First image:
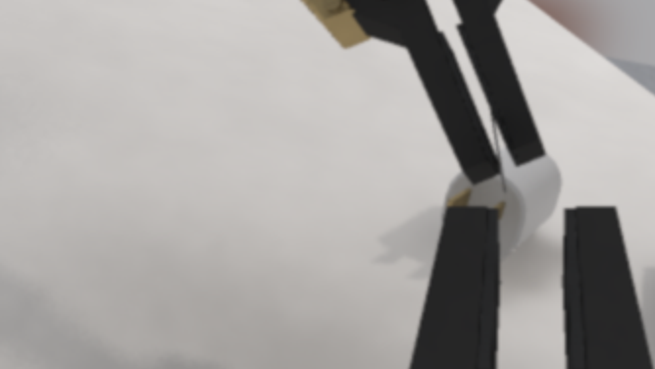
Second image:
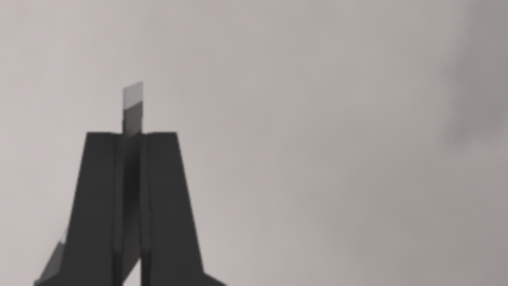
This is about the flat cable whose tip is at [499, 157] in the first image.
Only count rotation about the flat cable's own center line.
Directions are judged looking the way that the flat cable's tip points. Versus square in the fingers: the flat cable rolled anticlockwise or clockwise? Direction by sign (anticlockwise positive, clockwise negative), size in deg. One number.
14

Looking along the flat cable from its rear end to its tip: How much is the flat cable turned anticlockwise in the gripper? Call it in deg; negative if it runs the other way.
14

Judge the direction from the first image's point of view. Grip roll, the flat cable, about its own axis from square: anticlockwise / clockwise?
Clockwise
